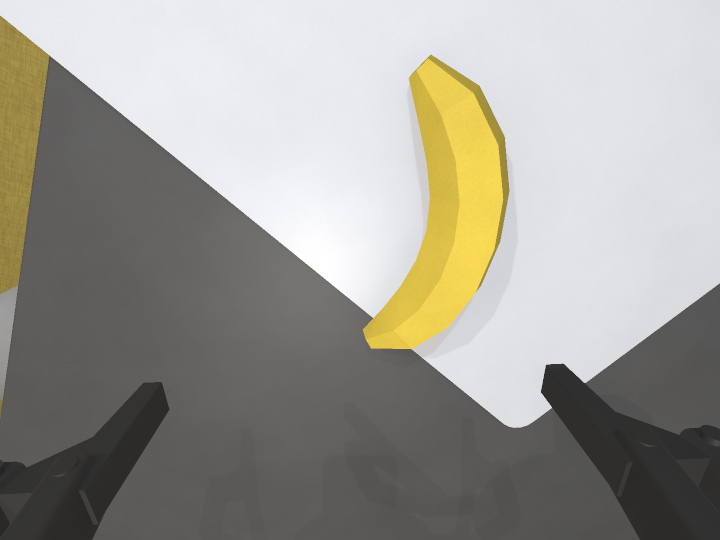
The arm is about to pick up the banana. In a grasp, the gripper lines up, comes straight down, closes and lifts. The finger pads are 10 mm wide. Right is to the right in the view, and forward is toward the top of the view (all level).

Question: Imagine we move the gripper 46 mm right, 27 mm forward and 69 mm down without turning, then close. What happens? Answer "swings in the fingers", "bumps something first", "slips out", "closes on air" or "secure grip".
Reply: secure grip
